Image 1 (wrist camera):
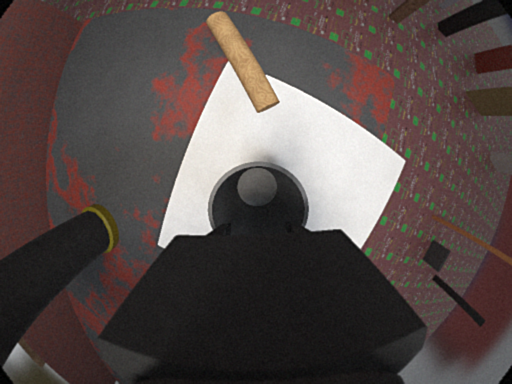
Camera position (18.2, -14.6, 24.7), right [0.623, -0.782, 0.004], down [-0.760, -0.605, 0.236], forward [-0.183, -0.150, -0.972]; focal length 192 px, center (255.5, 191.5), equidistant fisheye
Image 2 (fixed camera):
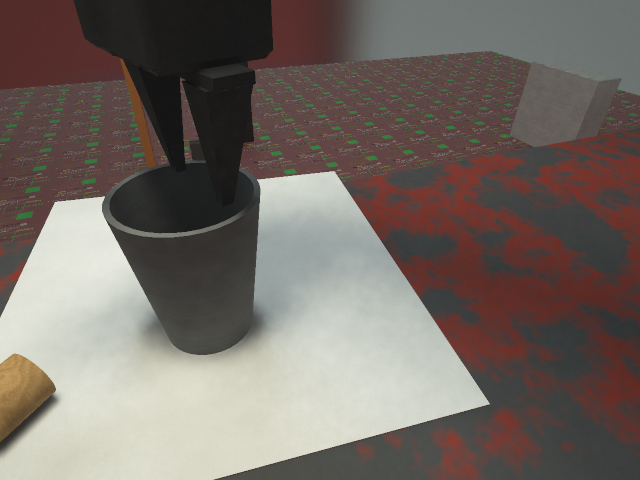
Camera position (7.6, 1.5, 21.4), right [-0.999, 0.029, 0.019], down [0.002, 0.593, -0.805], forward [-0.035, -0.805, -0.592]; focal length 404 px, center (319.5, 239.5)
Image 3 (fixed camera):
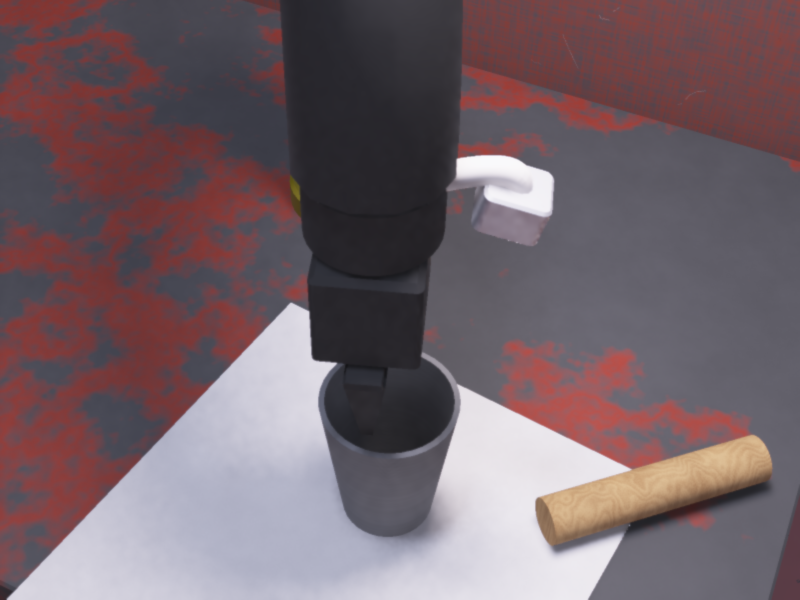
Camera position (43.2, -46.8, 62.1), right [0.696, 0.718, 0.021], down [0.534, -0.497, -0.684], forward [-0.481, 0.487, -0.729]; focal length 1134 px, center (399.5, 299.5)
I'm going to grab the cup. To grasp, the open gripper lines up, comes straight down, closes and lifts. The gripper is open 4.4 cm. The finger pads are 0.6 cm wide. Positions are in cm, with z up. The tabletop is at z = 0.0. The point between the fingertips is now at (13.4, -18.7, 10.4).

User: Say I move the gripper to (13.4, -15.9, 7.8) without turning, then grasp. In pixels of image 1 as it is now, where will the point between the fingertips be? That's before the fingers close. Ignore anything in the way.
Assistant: (233, 197)

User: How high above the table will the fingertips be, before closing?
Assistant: 7.8 cm

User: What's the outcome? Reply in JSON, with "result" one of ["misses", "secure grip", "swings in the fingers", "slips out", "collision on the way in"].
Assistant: {"result": "secure grip"}

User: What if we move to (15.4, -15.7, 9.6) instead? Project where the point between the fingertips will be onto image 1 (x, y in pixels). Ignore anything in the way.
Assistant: (243, 182)

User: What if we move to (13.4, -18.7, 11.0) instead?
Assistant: (258, 228)

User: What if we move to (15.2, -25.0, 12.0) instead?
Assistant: (330, 259)

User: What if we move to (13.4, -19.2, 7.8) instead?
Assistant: (261, 217)
